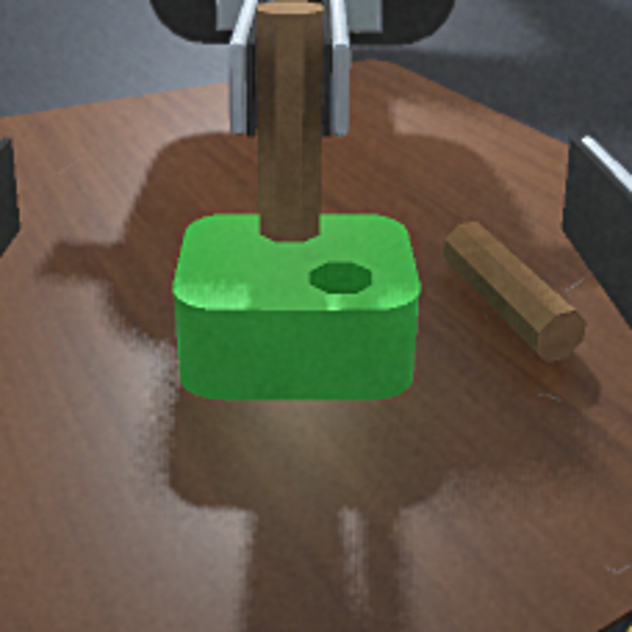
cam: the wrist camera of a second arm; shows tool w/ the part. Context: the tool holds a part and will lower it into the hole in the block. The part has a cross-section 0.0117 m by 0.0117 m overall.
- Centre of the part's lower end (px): (289, 229)
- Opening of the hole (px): (341, 277)
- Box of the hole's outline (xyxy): [309, 262, 373, 294]
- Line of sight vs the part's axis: 64.9 degrees
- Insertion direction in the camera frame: [0.00, 0.95, 0.31]
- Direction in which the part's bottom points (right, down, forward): [0.00, 0.96, 0.27]
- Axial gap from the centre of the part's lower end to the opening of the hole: 7.9 mm
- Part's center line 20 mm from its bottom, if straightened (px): (289, 132)
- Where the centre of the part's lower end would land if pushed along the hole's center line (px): (290, 265)

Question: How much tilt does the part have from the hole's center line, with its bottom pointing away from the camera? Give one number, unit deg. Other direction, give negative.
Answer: -2.1

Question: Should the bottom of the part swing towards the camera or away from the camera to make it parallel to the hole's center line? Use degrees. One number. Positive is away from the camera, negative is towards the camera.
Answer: +2.1

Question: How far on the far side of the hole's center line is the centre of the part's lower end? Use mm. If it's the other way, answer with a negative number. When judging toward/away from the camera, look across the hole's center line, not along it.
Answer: +4.8

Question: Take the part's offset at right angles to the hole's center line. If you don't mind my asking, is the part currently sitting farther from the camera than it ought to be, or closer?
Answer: farther
